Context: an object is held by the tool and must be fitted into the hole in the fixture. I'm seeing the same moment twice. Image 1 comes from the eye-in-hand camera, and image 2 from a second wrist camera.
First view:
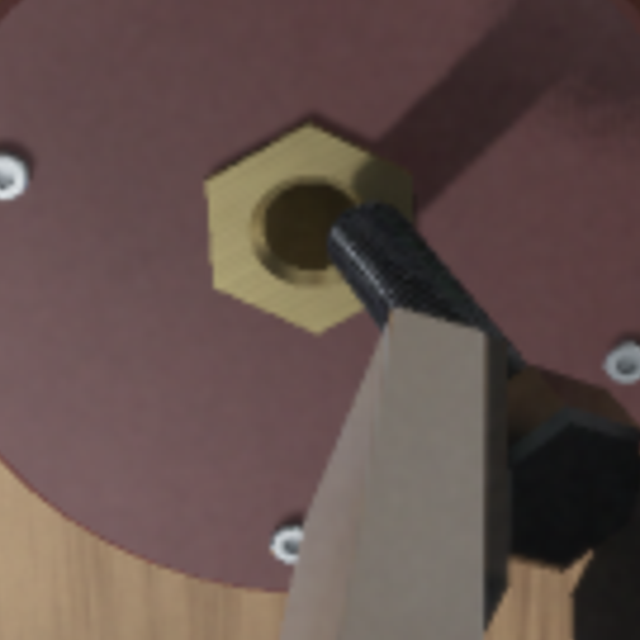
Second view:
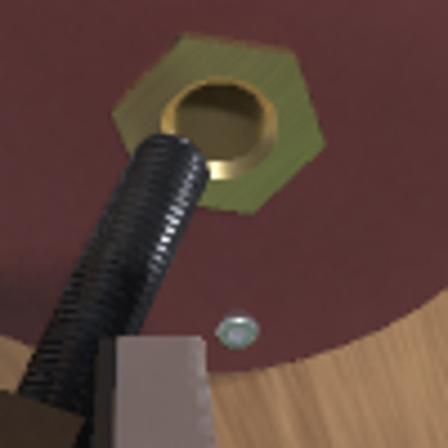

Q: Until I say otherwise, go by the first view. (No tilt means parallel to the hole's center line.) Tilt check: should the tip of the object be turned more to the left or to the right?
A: right

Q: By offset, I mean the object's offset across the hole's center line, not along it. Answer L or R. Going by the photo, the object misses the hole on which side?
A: R

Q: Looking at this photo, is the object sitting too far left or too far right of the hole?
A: It's sitting too far right.

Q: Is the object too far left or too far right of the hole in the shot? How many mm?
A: Right, 5 mm

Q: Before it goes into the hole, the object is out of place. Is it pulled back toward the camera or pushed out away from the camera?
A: Pulled back

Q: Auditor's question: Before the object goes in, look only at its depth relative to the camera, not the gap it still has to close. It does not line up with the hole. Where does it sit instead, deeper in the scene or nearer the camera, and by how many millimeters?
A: Nearer the camera, 1 mm
